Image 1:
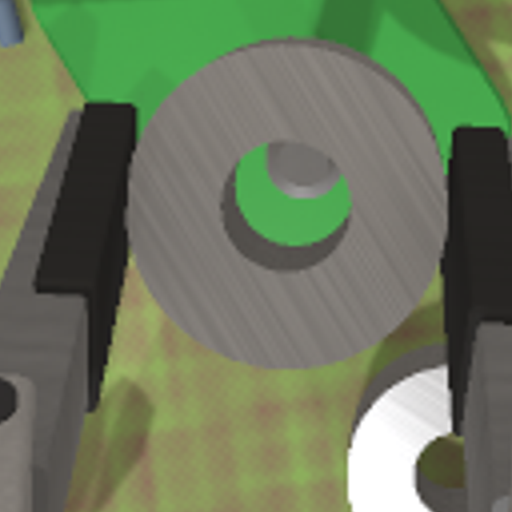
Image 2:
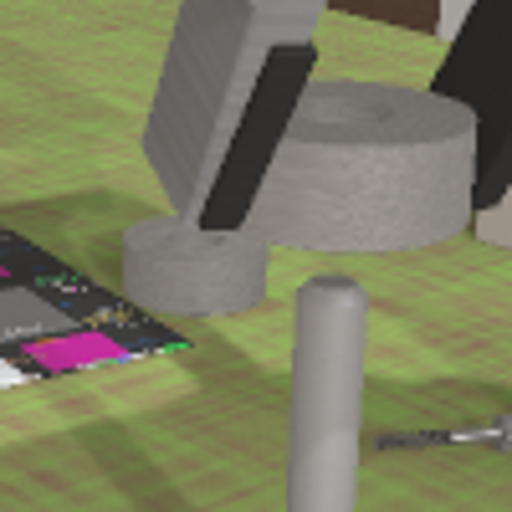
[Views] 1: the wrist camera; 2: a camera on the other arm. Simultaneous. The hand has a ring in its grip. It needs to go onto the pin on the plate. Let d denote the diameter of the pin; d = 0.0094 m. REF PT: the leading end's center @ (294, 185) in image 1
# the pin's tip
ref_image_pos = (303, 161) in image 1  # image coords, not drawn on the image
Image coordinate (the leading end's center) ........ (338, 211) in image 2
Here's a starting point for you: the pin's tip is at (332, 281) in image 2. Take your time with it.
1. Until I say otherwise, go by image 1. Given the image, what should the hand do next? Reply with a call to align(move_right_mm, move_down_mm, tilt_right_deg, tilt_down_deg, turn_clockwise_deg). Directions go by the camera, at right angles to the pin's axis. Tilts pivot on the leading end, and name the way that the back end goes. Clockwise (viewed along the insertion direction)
align(0.4, -1.0, 0, 1, 0)
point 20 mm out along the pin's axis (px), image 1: (291, 194)
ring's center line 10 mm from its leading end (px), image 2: (342, 132)
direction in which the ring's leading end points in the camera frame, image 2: [-0.06, 0.89, 0.45]
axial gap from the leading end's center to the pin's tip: 0.96 cm
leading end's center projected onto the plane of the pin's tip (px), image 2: (334, 284)
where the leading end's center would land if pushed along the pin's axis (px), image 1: (300, 170)
